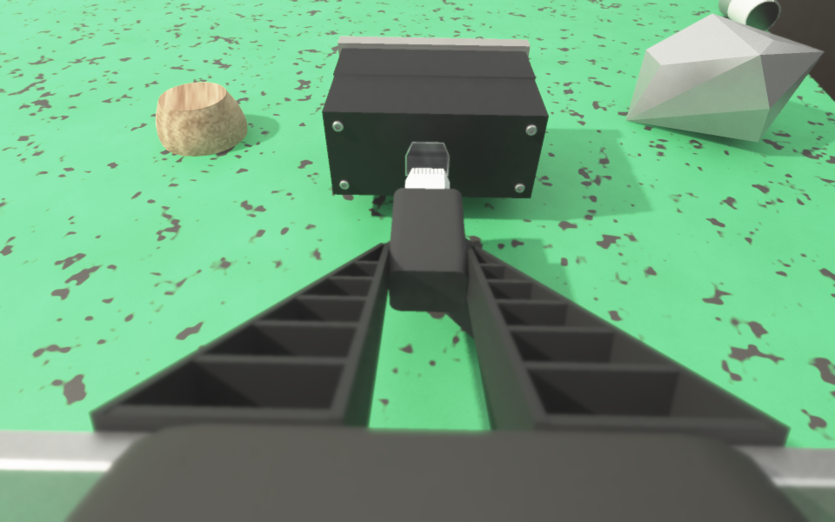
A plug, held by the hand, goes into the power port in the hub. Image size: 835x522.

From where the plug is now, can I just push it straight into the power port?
Yes. It's lined up and straight, so slide it straight in.
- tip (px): (427, 184)
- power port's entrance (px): (427, 159)
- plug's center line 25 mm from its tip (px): (427, 228)
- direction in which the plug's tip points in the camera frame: [0.02, -0.70, 0.72]
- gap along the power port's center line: 17.0 mm
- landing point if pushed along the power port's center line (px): (427, 159)
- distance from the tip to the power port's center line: 0.1 mm
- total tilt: 0°
